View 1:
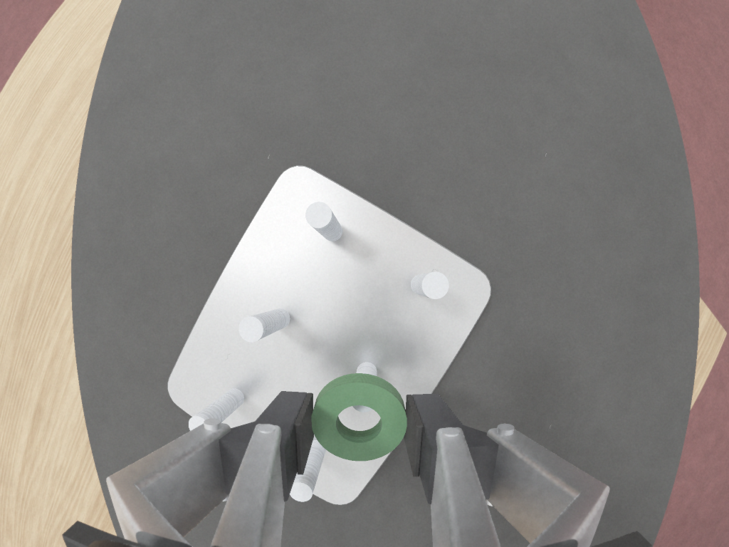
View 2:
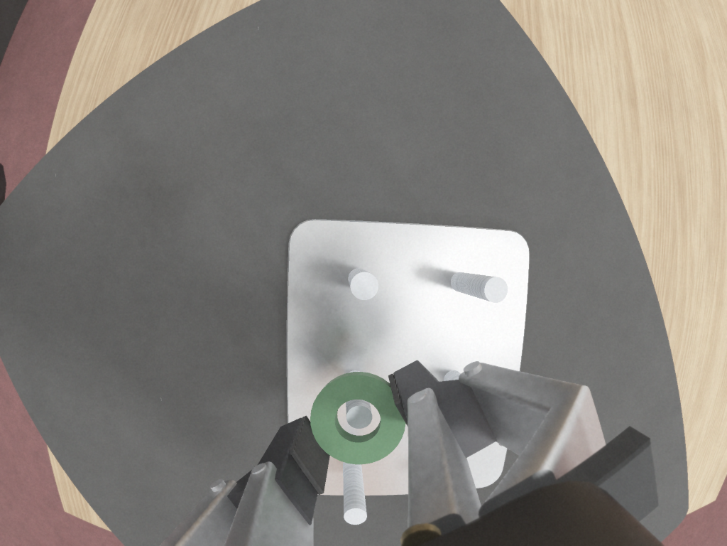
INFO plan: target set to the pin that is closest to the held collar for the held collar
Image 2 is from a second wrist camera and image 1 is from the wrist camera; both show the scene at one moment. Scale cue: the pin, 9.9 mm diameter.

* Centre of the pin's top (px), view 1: [363, 400]
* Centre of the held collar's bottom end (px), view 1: [359, 413]
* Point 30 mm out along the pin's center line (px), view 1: [360, 431]
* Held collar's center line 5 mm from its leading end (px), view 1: [359, 420]
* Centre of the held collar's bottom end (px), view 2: [359, 415]
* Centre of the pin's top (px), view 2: [359, 417]
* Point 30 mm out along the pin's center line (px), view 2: [364, 458]
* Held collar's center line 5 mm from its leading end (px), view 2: [358, 419]
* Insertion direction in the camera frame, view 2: [-0.06, -0.04, 1.00]
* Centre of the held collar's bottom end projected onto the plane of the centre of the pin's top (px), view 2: [358, 409]
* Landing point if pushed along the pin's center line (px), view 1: [360, 408]

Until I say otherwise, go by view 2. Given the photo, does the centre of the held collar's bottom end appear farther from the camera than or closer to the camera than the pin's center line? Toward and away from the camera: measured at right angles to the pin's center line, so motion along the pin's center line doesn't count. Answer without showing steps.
Closer

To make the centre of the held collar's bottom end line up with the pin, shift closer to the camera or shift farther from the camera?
Farther

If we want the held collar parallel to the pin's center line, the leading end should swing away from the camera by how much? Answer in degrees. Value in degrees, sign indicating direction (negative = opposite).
-10

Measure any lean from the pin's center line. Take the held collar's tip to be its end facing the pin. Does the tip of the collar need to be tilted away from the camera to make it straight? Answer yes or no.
no

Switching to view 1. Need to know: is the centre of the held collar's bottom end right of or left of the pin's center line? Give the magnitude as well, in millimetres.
Left, 1.0 mm

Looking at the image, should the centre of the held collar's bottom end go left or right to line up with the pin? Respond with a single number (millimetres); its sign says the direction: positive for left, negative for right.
-1.0
